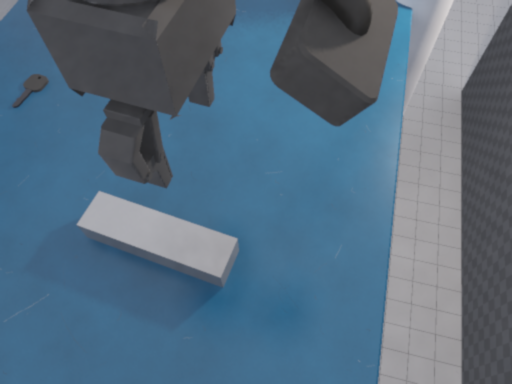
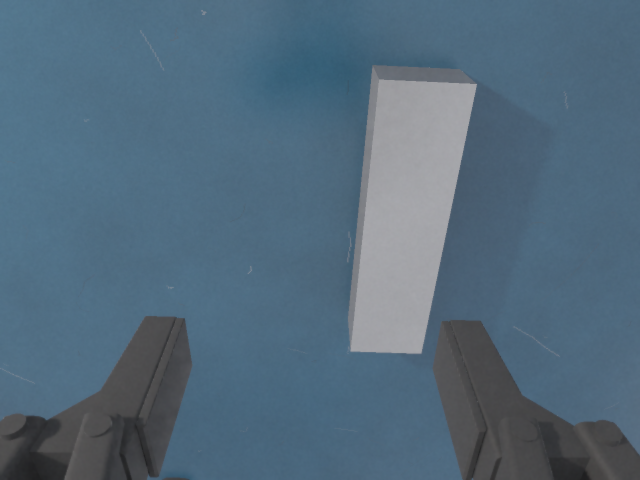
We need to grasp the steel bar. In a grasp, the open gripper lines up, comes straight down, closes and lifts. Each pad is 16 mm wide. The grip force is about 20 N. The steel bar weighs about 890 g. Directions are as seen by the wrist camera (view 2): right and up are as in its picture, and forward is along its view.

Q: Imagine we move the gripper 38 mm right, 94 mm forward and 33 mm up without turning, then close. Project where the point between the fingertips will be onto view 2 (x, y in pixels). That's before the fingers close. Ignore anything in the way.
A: (403, 222)

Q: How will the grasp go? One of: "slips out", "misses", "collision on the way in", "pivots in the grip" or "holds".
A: holds

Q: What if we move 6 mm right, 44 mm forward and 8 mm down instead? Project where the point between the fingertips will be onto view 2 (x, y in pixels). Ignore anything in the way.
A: (333, 340)

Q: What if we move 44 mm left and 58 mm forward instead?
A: (194, 309)
